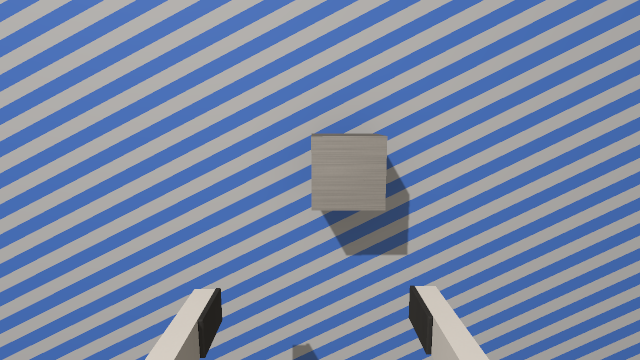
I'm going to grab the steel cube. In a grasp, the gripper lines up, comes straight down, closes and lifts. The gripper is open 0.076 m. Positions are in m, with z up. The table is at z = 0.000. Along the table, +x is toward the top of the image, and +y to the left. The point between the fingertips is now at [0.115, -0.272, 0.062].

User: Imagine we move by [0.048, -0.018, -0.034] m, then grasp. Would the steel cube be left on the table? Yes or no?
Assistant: No

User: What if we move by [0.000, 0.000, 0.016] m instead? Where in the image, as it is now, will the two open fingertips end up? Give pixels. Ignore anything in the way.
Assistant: [210, 325] and [420, 322]

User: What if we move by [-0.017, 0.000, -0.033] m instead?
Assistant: [239, 301] and [390, 299]

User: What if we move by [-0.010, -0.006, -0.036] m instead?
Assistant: [252, 286] and [402, 284]
